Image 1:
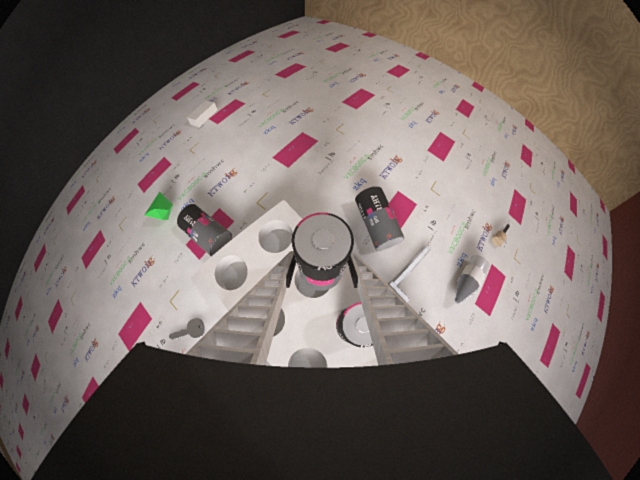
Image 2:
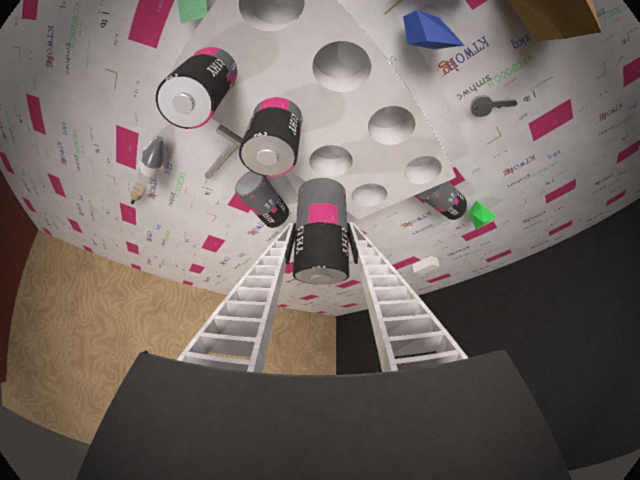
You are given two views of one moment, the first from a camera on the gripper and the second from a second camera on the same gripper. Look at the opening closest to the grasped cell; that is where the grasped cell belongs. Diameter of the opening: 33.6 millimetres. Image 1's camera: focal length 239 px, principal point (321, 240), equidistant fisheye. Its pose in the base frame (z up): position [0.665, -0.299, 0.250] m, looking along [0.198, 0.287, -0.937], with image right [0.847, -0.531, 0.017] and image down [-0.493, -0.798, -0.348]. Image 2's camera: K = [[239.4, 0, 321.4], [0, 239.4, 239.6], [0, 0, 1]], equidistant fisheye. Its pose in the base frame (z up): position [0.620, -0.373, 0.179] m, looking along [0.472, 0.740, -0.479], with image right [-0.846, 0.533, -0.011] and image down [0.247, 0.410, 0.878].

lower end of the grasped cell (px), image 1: (321, 269)
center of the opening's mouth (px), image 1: (313, 279)
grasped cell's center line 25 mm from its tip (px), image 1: (321, 259)
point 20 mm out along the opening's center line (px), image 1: (312, 274)
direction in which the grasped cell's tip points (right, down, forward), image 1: [-0.02, 0.37, 0.93]
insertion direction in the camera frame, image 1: [-0.02, 0.35, 0.94]
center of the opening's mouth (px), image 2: (331, 161)
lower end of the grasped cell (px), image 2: (322, 193)
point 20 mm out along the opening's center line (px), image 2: (331, 180)
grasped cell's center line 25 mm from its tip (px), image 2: (321, 223)
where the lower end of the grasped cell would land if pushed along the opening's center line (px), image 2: (322, 163)
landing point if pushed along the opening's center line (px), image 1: (320, 277)
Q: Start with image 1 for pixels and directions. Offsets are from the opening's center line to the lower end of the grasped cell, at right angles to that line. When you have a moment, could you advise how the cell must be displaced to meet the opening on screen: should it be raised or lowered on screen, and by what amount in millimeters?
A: Lowered, 1.8 mm
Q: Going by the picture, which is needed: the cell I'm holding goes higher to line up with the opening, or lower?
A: lower
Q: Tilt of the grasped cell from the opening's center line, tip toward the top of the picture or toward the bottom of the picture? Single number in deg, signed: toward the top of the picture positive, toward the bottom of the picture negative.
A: -2
